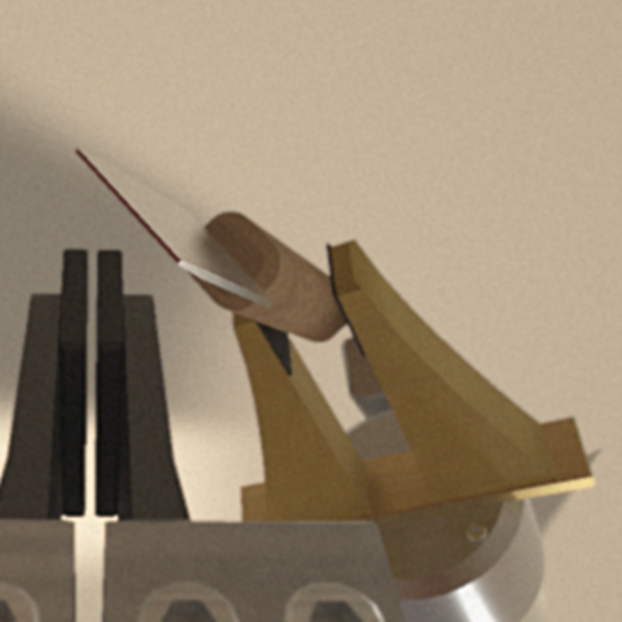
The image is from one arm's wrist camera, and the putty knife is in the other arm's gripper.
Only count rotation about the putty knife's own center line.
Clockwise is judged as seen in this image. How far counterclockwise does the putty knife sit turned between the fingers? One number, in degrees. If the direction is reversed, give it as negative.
29
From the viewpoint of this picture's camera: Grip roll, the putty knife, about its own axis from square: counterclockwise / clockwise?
counterclockwise
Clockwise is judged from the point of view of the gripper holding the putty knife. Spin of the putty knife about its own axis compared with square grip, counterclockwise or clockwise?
clockwise
